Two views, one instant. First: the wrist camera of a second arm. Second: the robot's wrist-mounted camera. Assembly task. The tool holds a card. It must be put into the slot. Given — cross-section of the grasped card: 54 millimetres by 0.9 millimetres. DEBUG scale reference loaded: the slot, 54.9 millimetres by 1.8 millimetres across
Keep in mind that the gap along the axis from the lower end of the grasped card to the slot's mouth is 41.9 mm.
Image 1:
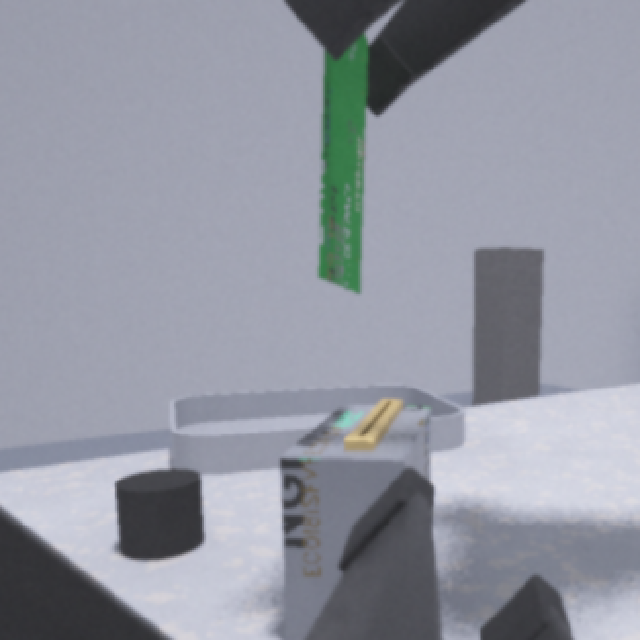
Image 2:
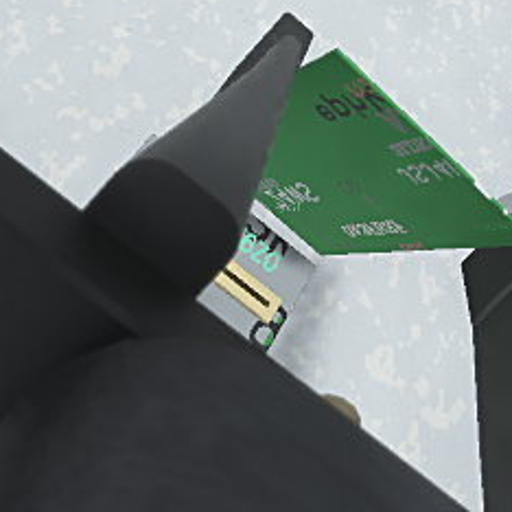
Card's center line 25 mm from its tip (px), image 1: (344, 204)
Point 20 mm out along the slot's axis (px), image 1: (376, 355)
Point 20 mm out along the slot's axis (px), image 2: (222, 246)
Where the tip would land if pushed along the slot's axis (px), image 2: (209, 217)
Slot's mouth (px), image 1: (377, 416)
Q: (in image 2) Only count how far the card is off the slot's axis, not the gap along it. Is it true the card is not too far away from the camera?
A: No
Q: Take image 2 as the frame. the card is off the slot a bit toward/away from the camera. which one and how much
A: away, 5.6 mm
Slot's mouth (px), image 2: (203, 253)
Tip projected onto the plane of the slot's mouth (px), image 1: (344, 419)
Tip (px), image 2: (252, 194)
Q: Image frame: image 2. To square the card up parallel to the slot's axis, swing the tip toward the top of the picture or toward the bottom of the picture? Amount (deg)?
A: Down, 6°
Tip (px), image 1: (342, 286)
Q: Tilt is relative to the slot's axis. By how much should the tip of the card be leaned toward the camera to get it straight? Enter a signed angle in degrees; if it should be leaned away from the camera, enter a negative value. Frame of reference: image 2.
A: -2°
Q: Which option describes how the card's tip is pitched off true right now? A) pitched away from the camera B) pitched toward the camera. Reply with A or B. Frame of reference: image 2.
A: B
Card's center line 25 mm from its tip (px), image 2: (292, 185)
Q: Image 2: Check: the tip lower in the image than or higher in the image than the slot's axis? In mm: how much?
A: Higher, 9.5 mm
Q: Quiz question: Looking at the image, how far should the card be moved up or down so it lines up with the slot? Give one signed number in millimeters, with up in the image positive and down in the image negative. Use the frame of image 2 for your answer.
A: -9.5 mm
